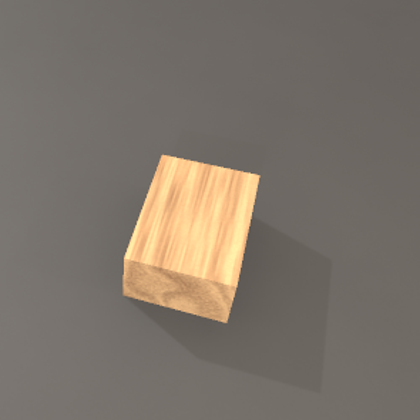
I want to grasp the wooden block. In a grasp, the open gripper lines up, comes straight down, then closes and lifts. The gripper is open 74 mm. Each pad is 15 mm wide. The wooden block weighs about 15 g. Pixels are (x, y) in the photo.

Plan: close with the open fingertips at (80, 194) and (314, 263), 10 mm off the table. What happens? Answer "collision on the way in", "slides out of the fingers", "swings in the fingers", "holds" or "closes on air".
holds
